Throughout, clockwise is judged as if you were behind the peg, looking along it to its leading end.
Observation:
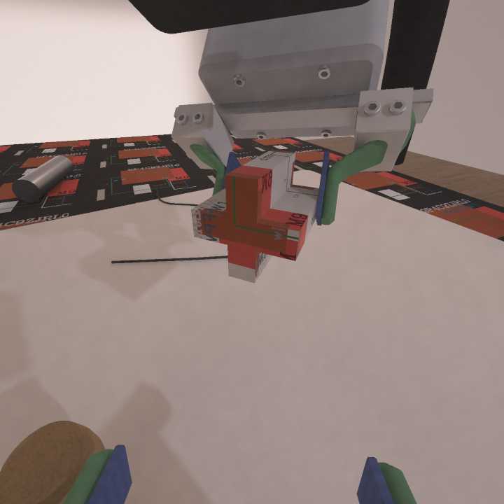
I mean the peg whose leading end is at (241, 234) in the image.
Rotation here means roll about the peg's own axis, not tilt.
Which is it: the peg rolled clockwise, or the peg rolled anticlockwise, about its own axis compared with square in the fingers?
anticlockwise

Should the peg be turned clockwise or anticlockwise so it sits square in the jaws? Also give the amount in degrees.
clockwise, 5°
